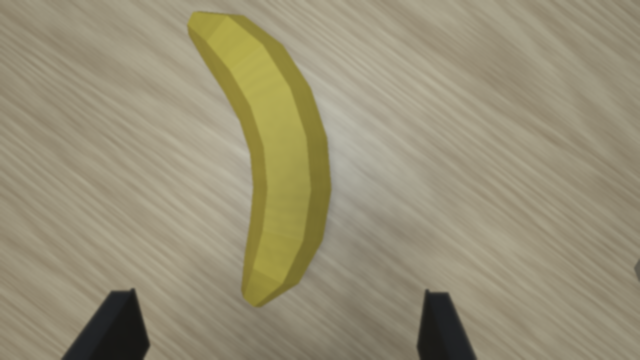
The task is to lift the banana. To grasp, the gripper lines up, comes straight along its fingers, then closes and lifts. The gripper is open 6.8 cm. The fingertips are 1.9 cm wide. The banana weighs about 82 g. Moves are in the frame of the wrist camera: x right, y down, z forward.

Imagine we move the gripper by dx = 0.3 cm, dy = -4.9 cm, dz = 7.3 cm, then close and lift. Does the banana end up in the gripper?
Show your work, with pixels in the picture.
Open fingertips: (227, 145) and (381, 146)
Their height above the table: 1.4 cm
Way in: clear.
The fingers overlap it by 2.2 cm from their tips.
Width at the pads: 3.5 cm
Once gripped, the pads press on it about 15° from head-on.
Weight: about 82 g
Center of mass: (272, 149)
The pads can hold that.
Answer: Yes
